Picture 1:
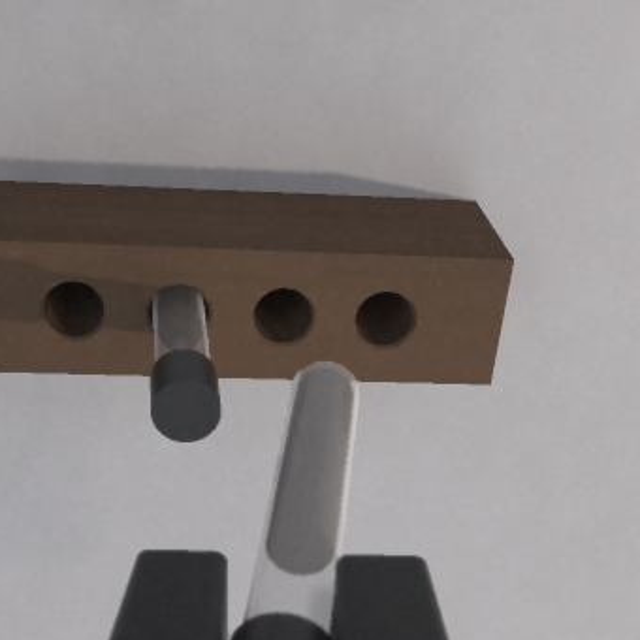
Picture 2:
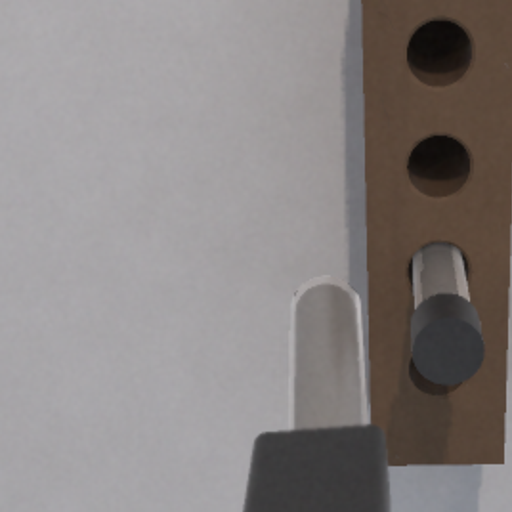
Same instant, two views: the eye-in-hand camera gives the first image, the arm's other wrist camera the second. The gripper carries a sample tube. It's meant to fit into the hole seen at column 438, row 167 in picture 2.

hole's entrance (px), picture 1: [282, 317]
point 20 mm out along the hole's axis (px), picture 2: [444, 201]
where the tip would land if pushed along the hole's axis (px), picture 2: [338, 179]

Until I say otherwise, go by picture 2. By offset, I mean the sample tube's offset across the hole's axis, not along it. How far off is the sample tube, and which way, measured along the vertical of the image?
2.2 mm toward the bottom
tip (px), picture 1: [325, 388]
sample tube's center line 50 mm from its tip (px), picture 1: [286, 633]
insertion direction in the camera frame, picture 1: [-0.09, -0.54, 0.84]
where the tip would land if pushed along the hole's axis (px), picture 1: [281, 225]
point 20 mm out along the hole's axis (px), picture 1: [294, 368]
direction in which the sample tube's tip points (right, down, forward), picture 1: [0.12, -0.56, 0.82]
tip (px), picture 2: [325, 303]

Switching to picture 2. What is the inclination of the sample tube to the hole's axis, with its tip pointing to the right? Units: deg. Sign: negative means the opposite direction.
-3

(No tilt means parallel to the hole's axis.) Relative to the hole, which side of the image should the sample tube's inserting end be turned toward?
Right

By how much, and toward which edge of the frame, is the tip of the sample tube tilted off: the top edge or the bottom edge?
11° toward the top edge

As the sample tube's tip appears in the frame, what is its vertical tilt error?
Tip tilted up
